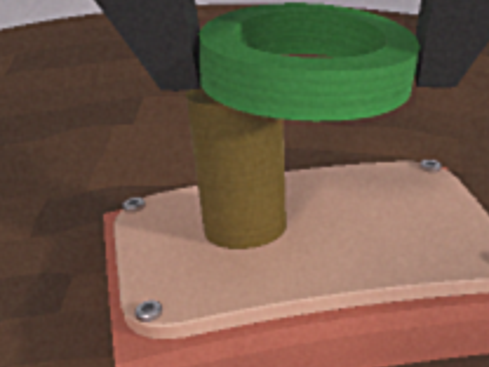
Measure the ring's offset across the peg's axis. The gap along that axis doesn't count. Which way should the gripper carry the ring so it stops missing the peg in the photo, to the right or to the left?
It should carry it to the left.
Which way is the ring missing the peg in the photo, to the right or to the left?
It's missing it to the right.
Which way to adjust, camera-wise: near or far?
Far.
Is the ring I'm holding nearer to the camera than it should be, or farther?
It's nearer than it should be.
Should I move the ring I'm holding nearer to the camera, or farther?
I should move it farther.
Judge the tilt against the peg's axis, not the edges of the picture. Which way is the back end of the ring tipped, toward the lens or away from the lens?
Toward the lens
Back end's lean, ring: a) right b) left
a
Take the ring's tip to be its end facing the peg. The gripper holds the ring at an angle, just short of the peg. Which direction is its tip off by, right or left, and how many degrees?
Left, 4 degrees
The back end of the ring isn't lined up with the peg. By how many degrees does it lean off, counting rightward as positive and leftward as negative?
+4°
